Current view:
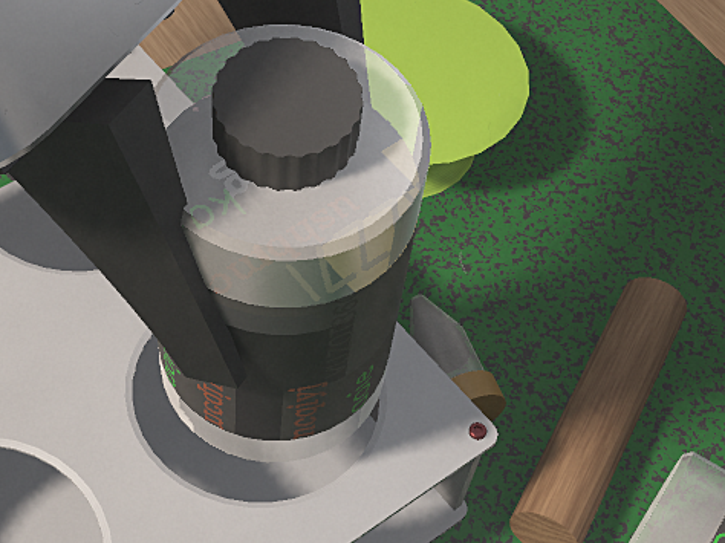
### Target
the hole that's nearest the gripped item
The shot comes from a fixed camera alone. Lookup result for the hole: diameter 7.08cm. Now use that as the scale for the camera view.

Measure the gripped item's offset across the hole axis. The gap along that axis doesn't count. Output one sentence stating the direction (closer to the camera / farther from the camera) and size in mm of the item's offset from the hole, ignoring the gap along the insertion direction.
The item is 1 mm farther from the camera.
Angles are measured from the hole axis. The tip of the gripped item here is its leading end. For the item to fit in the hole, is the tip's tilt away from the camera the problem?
Yes
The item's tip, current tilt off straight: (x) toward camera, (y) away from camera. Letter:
y
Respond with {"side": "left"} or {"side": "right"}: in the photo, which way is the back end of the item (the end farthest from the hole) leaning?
{"side": "left"}
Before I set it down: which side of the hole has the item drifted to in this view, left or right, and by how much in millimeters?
Right, 3 millimeters
